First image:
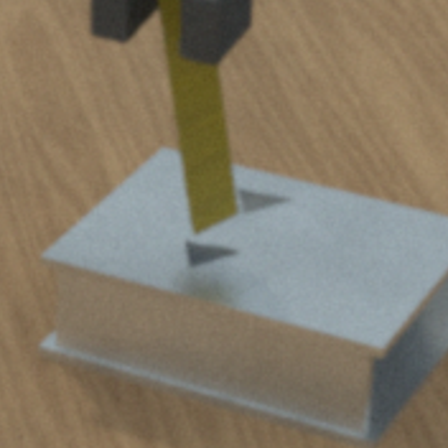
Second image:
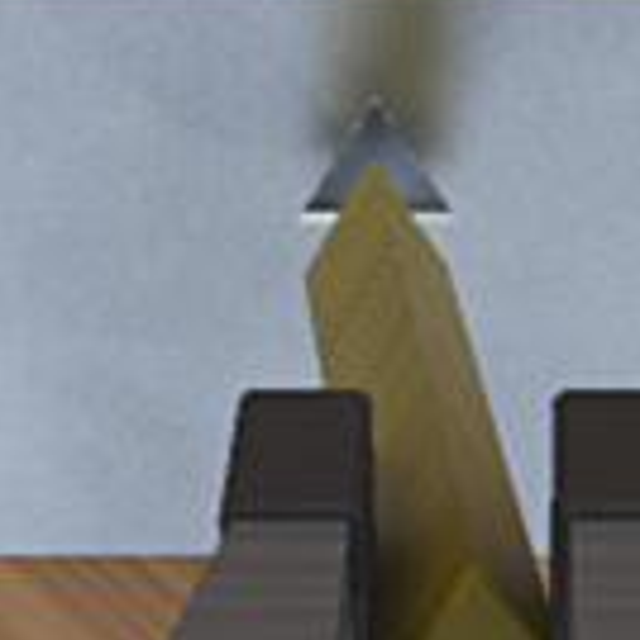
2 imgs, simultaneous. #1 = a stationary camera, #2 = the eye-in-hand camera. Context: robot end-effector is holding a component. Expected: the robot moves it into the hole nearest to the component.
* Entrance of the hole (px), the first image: [204, 252]
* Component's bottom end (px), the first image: [206, 220]
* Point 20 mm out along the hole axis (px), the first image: [208, 175]
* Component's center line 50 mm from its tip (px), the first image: [179, 32]
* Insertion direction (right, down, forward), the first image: [0.00, 0.91, 0.41]
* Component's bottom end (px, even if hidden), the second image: [373, 230]
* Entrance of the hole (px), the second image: [376, 180]
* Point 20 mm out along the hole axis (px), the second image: [374, 305]
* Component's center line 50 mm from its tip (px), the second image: [445, 520]
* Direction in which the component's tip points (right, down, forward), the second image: [-0.17, -0.39, 0.90]
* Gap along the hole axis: 8.3 mm
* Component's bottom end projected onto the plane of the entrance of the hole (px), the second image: [374, 180]
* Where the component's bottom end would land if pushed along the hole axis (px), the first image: [205, 252]
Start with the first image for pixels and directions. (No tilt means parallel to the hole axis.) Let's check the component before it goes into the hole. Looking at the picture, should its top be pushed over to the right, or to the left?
Right
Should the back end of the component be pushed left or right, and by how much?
Right, 9°
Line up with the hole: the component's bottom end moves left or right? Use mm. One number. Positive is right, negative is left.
-0.2
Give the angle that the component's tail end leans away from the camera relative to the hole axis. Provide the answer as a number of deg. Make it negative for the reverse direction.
-5
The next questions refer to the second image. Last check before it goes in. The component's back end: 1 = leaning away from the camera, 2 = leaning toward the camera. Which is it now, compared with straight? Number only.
2
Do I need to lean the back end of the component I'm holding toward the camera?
No.
